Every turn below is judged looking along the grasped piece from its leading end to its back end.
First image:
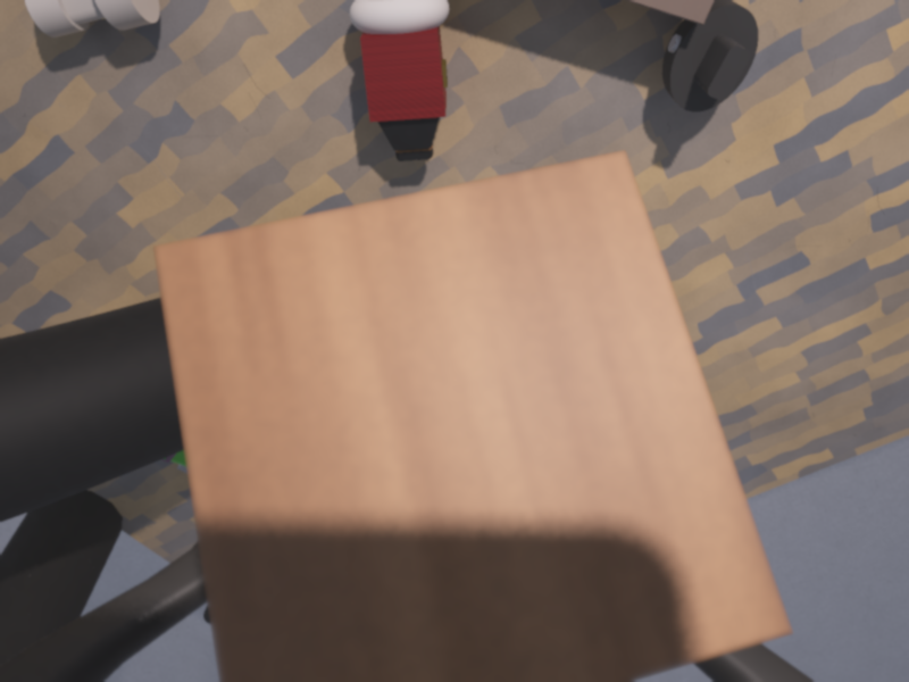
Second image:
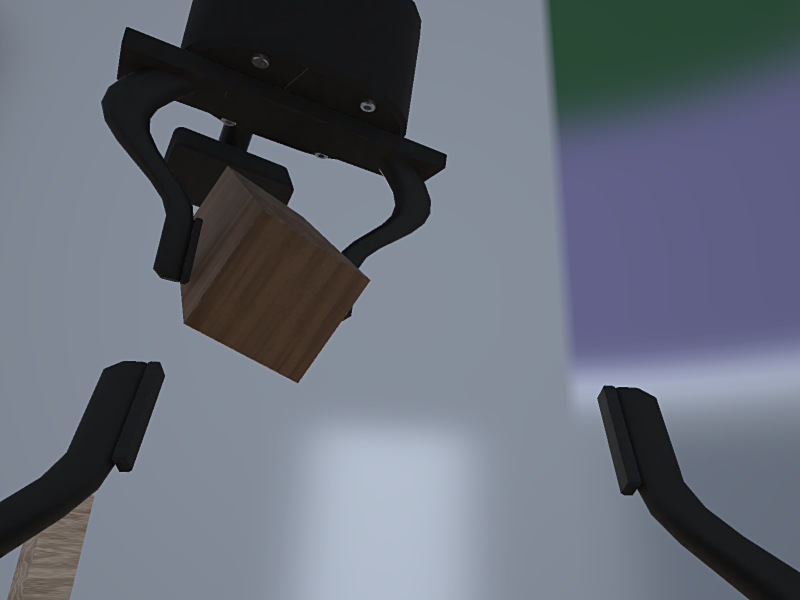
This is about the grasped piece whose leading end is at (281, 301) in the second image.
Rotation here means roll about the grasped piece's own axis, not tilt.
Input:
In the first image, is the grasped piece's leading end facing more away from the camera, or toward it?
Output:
Away
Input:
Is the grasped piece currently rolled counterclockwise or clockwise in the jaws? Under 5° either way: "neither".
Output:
Clockwise
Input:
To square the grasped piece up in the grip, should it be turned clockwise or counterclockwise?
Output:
Counterclockwise
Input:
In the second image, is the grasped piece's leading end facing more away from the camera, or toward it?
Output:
Toward
